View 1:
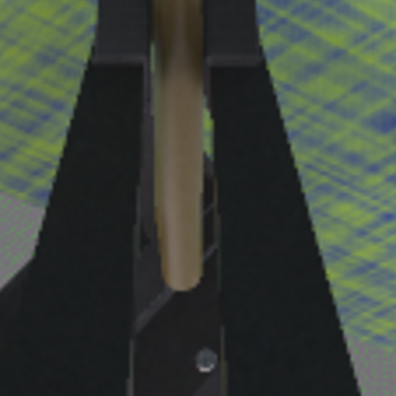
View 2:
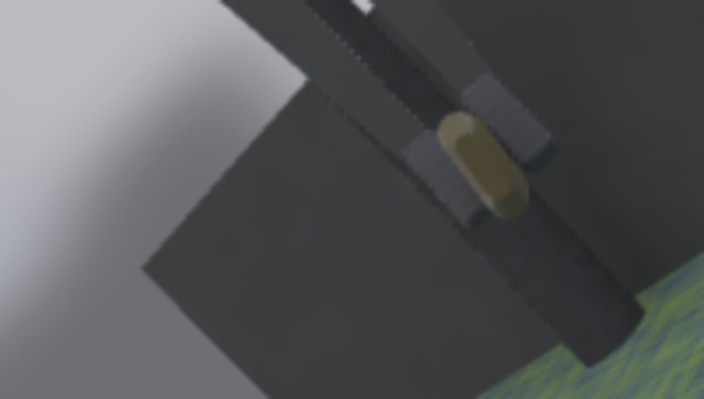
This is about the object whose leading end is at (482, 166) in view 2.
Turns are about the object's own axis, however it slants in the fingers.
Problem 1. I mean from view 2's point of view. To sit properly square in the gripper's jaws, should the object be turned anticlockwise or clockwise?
Anticlockwise
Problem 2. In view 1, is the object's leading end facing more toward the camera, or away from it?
Away
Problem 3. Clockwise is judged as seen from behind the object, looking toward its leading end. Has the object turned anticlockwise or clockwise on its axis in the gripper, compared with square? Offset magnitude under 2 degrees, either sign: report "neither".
Anticlockwise
